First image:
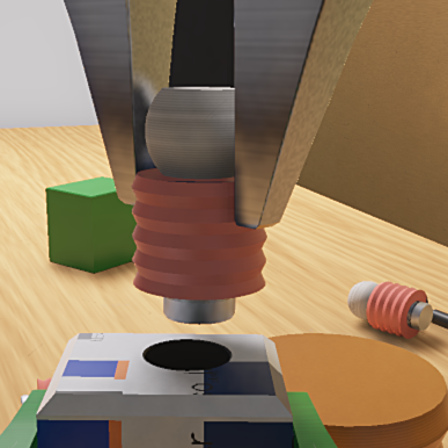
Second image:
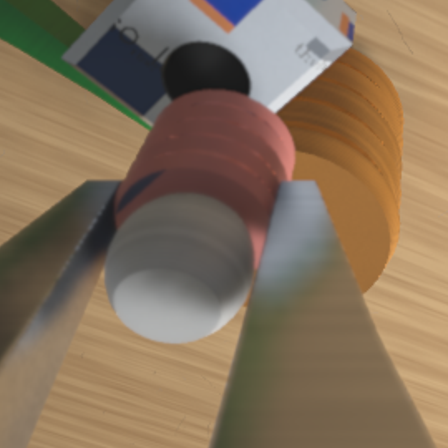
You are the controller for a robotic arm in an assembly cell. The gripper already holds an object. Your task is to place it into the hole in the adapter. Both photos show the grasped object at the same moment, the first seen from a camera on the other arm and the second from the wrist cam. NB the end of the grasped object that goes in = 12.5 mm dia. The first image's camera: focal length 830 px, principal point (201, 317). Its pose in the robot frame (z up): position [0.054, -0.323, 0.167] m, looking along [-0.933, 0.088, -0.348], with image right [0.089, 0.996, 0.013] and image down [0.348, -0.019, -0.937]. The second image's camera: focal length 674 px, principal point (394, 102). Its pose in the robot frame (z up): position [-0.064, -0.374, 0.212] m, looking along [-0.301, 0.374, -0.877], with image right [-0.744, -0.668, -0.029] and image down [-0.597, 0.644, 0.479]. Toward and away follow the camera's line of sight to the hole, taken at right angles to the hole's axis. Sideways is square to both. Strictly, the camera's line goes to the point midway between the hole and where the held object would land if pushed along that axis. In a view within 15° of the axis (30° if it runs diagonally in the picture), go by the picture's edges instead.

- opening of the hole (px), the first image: (187, 354)
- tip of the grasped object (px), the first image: (199, 314)
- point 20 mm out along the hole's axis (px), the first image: (188, 235)
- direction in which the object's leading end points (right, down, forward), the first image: [-0.01, 0.96, 0.29]
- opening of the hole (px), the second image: (206, 81)
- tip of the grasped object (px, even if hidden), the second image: (230, 132)
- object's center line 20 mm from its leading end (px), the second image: (202, 210)
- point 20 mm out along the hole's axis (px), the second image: (171, 149)
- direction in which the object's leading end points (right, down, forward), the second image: [-0.01, -0.51, 0.86]
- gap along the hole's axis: 4.4 mm
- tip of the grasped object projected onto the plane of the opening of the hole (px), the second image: (235, 118)
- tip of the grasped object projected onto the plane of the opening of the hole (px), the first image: (198, 338)
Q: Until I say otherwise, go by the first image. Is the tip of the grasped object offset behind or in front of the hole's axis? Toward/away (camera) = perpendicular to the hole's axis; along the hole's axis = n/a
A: behind
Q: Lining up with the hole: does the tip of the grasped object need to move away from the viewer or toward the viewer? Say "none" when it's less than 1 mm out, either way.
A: toward
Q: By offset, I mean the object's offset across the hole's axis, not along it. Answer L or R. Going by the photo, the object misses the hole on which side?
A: R
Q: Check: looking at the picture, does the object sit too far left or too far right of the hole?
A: Too far right
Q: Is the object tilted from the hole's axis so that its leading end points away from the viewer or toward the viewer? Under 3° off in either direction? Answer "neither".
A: neither
